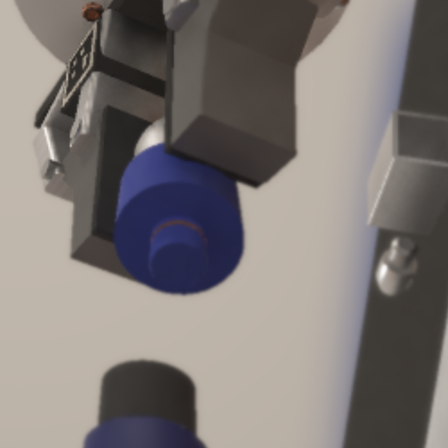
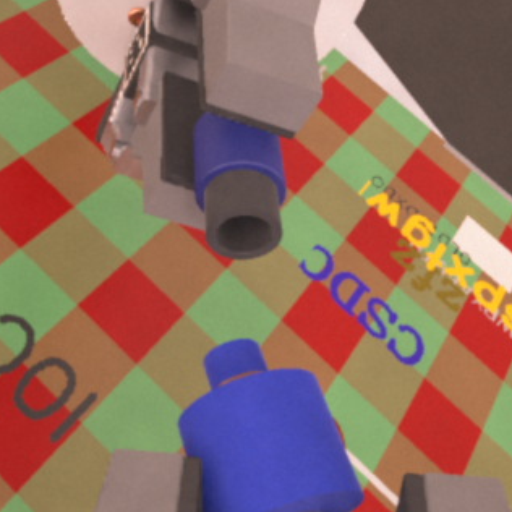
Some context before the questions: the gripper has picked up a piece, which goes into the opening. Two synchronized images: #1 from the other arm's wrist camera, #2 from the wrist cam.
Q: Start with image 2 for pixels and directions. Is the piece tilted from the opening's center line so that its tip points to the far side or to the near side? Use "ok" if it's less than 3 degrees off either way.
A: Near side
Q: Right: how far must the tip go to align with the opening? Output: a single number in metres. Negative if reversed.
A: +0.0032
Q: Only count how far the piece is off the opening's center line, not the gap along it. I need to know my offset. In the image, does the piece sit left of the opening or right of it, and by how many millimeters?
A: Left of it, 3.2 mm
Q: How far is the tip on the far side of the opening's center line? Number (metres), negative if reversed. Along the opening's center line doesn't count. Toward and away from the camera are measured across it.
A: +0.0024
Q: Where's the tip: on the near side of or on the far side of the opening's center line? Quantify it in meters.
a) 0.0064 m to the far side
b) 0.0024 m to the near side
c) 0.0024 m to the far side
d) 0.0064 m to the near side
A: c
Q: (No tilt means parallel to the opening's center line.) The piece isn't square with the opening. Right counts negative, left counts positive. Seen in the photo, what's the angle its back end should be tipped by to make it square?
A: 14.7°
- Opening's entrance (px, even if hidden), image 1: [148, 388]
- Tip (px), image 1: [178, 266]
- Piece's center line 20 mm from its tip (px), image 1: [178, 202]
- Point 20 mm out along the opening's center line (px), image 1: [153, 269]
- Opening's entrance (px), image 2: [243, 235]
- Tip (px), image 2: [230, 353]
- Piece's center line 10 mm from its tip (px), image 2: [253, 421]
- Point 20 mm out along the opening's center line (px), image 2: [252, 345]
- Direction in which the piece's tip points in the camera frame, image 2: [-0.27, -0.73, 0.63]
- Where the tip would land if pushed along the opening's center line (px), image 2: [224, 246]
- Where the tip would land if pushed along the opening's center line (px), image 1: [177, 383]
